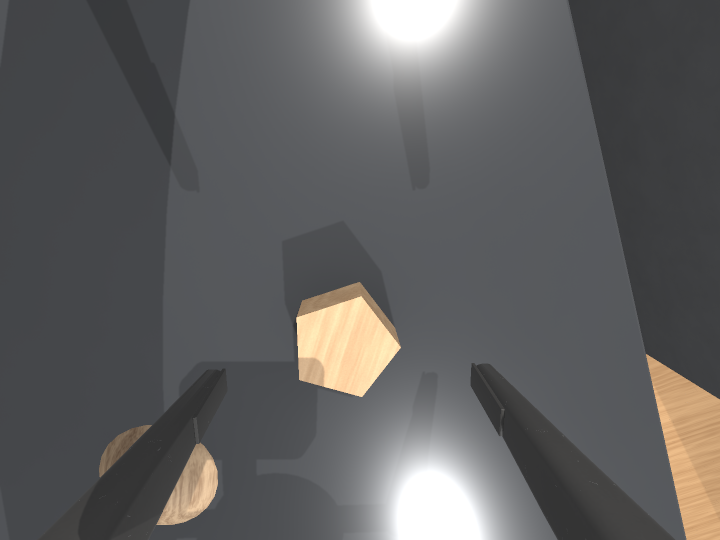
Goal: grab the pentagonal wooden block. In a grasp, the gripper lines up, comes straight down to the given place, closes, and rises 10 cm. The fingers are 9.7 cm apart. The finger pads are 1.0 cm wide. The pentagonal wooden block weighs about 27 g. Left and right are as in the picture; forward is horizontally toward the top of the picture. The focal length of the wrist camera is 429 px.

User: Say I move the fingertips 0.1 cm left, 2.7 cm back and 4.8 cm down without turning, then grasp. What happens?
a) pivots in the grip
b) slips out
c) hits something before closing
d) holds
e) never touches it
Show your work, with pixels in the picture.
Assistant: Open fingertips: (254, 383) and (440, 379)
Their height above the table: 1.2 cm
Way in: clear.
The fingers overlap it by 1.4 cm from their tips.
They meet a corner or a slope.
That's too steep for friction to hold.
Answer: b
